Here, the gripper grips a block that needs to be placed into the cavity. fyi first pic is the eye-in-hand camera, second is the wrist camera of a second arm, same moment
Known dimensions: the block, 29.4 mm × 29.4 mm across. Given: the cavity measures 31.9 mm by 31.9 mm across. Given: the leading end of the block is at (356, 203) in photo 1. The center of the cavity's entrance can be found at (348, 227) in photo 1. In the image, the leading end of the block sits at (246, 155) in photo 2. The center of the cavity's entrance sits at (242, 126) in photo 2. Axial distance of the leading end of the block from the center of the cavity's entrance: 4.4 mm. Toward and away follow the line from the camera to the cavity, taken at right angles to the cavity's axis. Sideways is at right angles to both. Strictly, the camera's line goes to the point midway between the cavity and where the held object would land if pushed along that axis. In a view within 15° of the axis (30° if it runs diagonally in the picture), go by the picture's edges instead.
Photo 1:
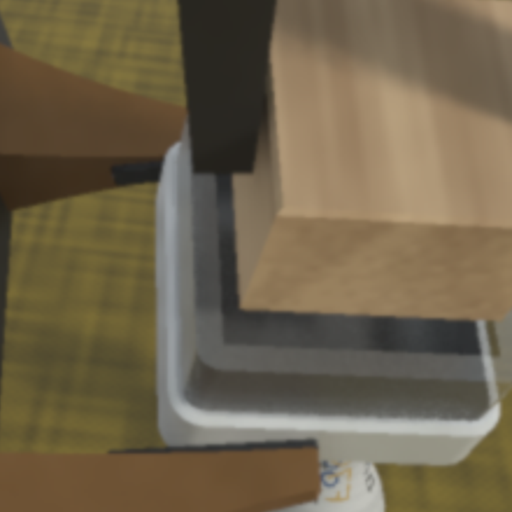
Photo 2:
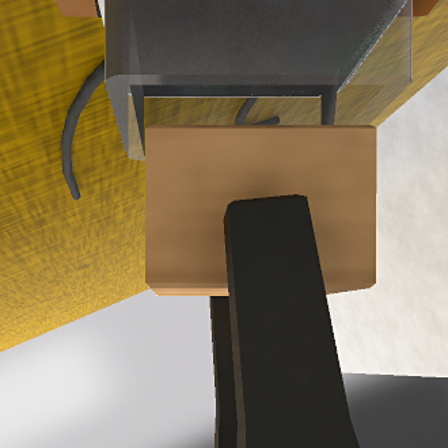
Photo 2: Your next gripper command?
It's lined up and straight, so guide it straight in.
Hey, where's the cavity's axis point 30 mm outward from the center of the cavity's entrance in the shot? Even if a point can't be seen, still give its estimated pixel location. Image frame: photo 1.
(425, 73)
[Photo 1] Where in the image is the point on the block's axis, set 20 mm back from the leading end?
(406, 101)
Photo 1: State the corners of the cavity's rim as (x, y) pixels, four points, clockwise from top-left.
(212, 111), (457, 126), (500, 356), (223, 344)
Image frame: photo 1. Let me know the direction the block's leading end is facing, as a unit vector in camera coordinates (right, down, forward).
[-0.10, 0.55, 0.83]
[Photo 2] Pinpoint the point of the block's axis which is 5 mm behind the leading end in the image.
(246, 188)
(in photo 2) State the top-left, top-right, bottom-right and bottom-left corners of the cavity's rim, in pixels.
(129, 84), (384, 84), (320, 156), (144, 156)
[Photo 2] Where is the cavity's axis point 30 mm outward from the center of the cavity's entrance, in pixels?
(242, 323)
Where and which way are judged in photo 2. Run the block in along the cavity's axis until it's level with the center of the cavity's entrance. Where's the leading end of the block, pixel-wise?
(247, 126)
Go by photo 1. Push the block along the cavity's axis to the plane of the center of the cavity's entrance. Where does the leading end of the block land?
(347, 222)
